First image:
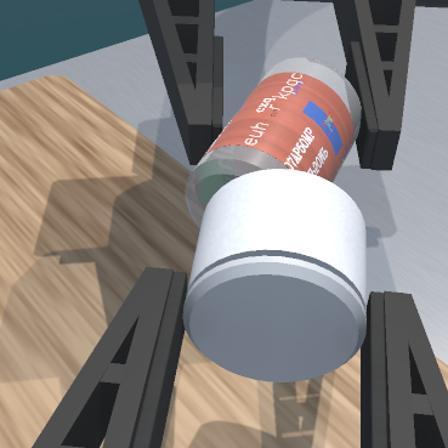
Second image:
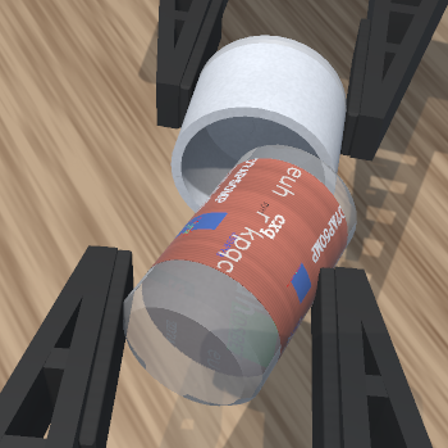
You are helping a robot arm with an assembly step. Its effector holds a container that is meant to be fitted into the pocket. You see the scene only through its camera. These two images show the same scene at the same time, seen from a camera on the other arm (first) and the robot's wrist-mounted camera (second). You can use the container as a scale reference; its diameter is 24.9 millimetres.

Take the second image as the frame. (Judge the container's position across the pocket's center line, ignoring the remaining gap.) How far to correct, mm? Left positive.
8.8 mm
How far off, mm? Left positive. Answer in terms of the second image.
-8.8 mm
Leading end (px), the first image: (239,219)
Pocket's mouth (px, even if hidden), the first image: (283,235)
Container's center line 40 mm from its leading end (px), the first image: (309,109)
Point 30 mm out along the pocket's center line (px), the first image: (293,139)
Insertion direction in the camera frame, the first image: [-0.07, 0.77, -0.64]
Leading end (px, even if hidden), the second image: (296,198)
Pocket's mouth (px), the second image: (252,177)
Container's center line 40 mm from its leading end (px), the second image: (188,350)
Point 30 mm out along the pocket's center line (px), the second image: (222,299)
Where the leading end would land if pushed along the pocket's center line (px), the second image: (298,186)
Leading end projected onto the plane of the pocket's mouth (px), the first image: (237,230)
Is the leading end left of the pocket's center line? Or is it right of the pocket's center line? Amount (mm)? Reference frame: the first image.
Left, 8.8 mm
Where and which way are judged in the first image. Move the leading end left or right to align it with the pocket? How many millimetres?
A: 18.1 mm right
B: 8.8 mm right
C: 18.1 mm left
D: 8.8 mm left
B
